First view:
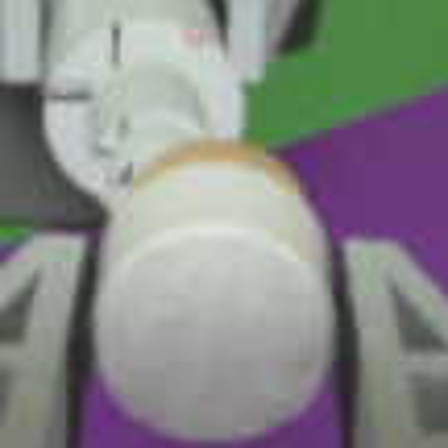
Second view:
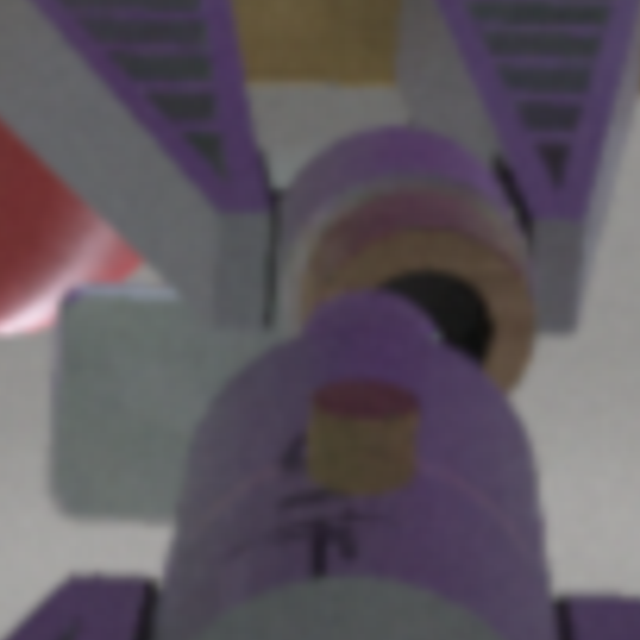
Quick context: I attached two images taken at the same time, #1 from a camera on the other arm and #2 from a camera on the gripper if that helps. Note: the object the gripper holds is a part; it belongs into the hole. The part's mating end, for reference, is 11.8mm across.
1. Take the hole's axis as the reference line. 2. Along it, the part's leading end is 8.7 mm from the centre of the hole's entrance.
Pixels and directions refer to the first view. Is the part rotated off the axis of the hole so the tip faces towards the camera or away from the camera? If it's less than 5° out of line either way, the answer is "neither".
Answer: neither

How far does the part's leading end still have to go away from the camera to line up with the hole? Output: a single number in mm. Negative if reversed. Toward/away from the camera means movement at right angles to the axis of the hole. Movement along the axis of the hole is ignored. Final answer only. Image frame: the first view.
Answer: -1.7

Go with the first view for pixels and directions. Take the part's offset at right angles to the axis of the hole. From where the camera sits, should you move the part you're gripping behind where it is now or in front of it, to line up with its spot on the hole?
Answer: In front

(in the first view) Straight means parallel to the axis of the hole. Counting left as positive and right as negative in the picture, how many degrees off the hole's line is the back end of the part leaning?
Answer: 7°

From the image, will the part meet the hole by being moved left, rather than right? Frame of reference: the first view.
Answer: No

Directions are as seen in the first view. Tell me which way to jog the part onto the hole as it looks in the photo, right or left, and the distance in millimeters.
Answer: Right, 5.8 millimeters
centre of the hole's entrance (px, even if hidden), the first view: (215, 222)
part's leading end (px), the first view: (162, 199)
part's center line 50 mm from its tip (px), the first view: (132, 52)
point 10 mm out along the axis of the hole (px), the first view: (216, 183)
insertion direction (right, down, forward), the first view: [-0.01, 0.33, -0.94]
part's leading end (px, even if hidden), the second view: (366, 357)
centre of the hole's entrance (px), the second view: (424, 335)
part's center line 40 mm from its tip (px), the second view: (357, 580)
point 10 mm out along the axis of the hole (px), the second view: (440, 382)
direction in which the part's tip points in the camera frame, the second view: [0.01, -0.33, 0.94]
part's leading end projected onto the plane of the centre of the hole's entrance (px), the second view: (355, 317)
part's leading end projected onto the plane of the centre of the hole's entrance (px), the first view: (158, 234)

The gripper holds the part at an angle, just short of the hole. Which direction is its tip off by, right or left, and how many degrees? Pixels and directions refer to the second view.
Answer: Right, 6 degrees

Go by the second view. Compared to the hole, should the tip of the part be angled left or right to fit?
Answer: Left.

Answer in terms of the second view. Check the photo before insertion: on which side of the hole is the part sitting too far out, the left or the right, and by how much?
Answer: The left, 5.0 mm

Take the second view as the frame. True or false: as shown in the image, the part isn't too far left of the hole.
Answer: False
